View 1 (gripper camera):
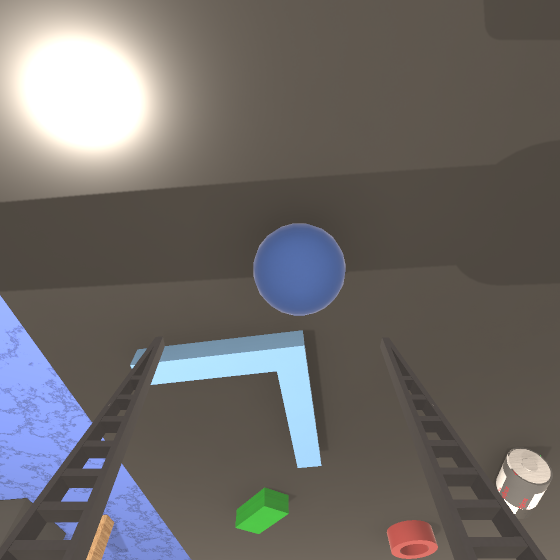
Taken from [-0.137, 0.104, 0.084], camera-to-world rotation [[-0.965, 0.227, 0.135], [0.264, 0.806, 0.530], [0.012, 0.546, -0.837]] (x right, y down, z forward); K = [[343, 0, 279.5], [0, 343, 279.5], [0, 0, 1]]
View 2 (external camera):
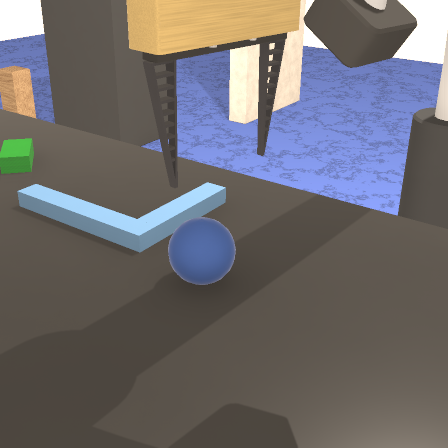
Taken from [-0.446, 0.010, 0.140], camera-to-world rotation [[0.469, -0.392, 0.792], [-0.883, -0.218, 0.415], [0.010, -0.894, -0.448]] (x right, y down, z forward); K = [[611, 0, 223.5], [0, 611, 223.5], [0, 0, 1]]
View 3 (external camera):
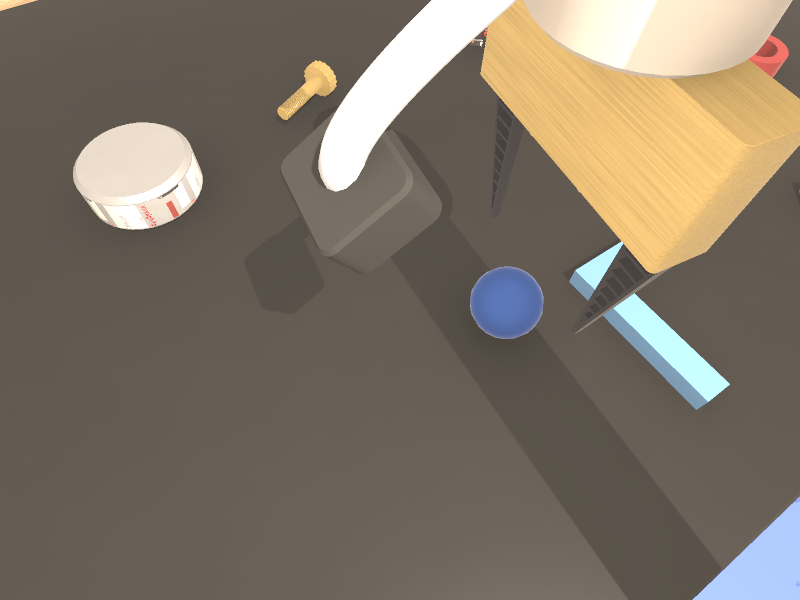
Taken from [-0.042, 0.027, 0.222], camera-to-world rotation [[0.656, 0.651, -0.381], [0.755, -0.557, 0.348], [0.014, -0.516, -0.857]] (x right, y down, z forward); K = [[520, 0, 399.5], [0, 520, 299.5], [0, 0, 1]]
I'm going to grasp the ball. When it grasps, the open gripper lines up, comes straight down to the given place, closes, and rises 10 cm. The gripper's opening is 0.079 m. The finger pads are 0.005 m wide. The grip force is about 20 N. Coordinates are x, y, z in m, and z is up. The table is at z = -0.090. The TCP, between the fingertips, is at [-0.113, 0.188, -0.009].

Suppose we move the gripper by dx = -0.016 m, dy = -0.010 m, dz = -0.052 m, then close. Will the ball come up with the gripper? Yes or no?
No

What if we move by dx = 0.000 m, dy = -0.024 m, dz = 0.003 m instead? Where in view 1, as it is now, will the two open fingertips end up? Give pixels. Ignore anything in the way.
[128, 295] and [375, 297]

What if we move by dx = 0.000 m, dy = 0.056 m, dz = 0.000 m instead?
[219, 430] and [394, 430]

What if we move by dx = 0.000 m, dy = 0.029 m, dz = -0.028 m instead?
[207, 344] and [372, 344]
